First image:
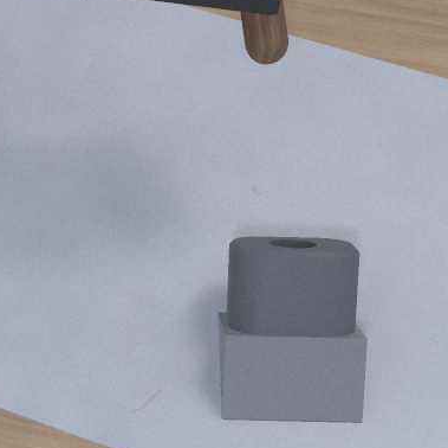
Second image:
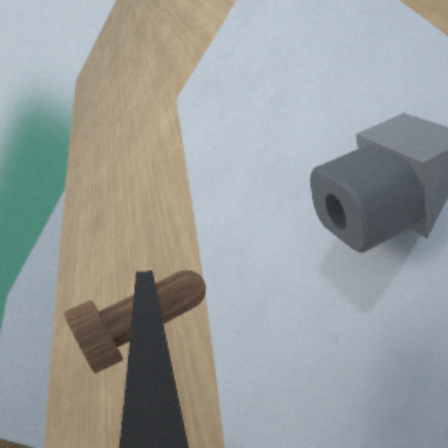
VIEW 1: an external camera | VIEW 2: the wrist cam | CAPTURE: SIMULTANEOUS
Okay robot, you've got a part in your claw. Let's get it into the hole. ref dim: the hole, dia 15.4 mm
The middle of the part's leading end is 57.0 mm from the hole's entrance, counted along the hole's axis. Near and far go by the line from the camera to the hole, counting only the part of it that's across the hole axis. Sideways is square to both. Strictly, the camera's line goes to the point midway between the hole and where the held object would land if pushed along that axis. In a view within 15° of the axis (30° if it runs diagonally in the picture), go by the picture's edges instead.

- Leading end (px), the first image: (269, 64)
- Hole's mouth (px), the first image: (292, 243)
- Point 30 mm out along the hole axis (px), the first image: (297, 150)
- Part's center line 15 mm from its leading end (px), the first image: (262, 15)
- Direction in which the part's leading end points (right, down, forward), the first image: [0.15, 0.98, 0.11]
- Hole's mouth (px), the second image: (335, 211)
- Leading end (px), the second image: (202, 280)
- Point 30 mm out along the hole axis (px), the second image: (264, 241)
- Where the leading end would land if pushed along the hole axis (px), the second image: (349, 219)
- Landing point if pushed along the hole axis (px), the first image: (261, 243)
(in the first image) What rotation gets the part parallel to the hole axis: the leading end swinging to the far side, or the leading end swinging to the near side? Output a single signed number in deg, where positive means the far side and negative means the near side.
3
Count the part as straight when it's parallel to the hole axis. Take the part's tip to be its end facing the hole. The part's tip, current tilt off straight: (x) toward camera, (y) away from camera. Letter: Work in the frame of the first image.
x
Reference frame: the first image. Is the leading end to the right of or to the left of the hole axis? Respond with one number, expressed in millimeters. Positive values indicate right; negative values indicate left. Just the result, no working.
-10.0
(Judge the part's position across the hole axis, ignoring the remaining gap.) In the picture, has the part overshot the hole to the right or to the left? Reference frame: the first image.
It has overshot to the left.
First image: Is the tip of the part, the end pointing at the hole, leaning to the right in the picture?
Yes
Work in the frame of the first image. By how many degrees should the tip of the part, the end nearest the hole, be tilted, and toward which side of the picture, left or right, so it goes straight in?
11° to the left
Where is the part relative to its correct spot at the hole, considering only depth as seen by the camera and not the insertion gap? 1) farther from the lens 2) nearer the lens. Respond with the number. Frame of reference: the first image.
2
